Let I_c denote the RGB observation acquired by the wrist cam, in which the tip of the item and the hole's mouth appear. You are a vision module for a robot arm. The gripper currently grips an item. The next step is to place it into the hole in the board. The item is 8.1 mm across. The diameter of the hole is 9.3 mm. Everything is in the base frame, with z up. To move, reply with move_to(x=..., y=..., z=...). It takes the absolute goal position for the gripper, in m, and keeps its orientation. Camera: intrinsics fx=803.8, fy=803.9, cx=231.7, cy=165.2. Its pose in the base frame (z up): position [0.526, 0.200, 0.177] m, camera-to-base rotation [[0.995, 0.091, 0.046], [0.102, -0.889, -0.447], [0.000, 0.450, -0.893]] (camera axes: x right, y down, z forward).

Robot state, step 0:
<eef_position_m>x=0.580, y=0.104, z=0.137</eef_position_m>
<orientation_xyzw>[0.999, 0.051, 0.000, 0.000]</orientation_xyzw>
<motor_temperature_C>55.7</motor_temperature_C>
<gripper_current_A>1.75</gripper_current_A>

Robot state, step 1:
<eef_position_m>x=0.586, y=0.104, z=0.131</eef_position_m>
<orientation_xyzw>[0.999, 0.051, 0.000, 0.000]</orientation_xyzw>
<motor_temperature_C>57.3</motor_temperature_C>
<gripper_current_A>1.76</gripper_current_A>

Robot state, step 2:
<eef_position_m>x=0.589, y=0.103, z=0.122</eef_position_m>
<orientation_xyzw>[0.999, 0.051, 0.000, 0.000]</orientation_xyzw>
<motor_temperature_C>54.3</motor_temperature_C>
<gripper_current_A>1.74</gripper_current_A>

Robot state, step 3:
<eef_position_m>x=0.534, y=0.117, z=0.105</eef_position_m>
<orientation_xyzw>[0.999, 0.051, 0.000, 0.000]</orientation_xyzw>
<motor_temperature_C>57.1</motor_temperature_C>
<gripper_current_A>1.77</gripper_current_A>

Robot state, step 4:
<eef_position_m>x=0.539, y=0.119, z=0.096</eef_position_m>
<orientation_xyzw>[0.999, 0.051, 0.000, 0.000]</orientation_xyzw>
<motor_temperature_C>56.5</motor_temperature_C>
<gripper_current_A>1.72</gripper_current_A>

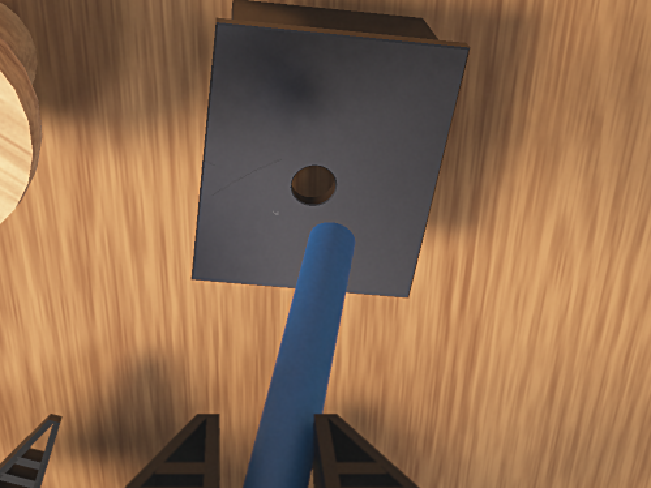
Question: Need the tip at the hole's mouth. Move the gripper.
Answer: move_to(x=0.539, y=0.114, z=0.066)

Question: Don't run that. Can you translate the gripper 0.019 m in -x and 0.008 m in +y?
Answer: move_to(x=0.520, y=0.127, z=0.096)
